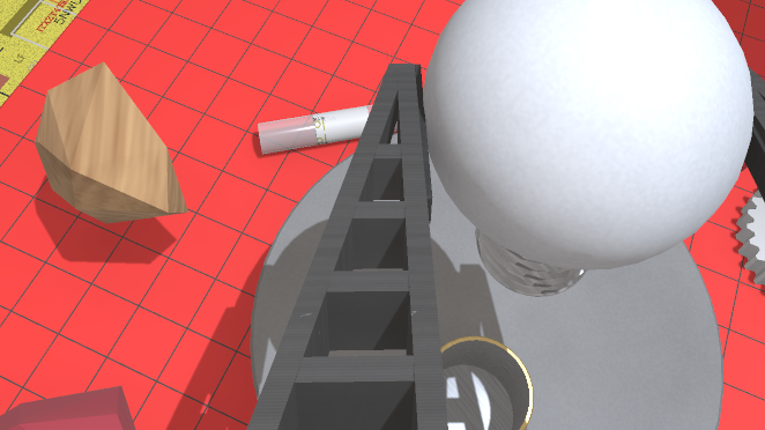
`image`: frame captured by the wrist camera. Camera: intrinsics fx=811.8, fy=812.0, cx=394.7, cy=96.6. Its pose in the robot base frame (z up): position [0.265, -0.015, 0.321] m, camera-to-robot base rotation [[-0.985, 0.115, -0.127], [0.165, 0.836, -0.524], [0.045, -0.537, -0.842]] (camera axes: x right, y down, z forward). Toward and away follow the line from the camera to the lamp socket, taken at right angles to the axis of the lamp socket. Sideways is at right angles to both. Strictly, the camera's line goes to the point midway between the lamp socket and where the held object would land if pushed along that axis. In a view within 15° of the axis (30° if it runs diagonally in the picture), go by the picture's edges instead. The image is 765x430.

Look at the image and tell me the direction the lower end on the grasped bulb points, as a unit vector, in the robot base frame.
[-0.06, -0.01, -1.00]

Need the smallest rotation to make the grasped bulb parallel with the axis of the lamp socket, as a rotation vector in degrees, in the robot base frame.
[0, -3, 0]

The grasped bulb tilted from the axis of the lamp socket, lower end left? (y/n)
No

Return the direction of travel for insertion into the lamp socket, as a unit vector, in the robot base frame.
[0.00, 0.00, -1.00]

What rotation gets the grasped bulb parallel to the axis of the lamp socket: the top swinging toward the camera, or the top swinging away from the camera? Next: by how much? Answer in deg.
Away, 3 deg

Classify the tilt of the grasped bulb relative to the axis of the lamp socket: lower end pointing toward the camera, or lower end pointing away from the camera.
Away

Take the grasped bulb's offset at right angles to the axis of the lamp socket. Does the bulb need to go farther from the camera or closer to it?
Closer to the camera, by 19.1 mm.

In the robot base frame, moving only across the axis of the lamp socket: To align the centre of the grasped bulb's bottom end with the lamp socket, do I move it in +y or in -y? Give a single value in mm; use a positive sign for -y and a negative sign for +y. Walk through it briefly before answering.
Move right ≈ 4.7 mm, along [-0.77, 0.64, 0.00]
Move away from the camera ≈ -19.1 mm, along [-0.64, -0.77, 0.00]
y: 4.7 × 0.64 + -19.1 × -0.77 = 17.7 mm
Final answer: -17.7

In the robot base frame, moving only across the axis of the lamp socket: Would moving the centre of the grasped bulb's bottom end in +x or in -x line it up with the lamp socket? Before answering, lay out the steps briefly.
Move right ≈ 4.7 mm, along [-0.77, 0.64, 0.00]
Move away from the camera ≈ -19.1 mm, along [-0.64, -0.77, 0.00]
x: 4.7 × -0.77 + -19.1 × -0.64 = 8.6 mm
Final answer: +x

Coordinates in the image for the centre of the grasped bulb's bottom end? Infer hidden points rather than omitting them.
(533, 241)

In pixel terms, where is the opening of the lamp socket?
(477, 392)

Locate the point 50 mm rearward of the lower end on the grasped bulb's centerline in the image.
(573, 128)

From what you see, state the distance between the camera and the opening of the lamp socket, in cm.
22.9 cm

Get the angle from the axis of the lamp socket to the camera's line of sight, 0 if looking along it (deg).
15 deg

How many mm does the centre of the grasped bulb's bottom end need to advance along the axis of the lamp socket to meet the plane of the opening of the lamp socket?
Can't tell exactly from nearly end-on: about 42 to 66 mm. A side view would help.

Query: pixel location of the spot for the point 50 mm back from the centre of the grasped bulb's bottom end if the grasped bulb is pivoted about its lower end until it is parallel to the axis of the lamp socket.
(590, 124)

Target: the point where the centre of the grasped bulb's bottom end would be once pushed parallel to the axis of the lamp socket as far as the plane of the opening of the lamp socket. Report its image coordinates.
(494, 321)

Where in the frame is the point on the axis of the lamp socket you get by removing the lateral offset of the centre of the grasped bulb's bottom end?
(514, 327)
